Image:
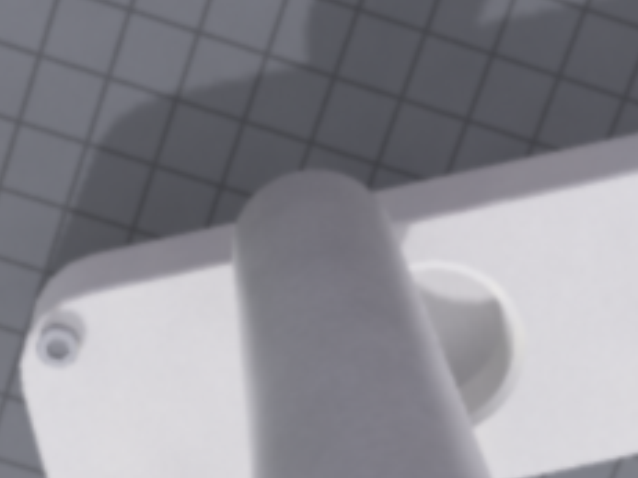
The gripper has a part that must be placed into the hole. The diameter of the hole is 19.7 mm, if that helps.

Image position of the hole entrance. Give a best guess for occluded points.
(432, 351)

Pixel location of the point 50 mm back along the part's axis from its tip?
(351, 412)

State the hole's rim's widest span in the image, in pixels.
168 px

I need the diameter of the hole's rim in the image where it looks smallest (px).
156 px

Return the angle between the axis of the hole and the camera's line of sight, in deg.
21°

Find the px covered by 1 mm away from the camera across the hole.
8.0

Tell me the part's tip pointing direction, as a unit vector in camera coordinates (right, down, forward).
[-0.02, -0.28, 0.96]

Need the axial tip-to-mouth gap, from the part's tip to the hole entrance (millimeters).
1.0 mm

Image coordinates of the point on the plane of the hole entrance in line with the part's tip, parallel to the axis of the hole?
(312, 246)

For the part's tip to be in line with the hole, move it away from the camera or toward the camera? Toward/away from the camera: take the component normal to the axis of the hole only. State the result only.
Away

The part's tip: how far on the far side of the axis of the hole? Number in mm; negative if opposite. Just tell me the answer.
-16.6
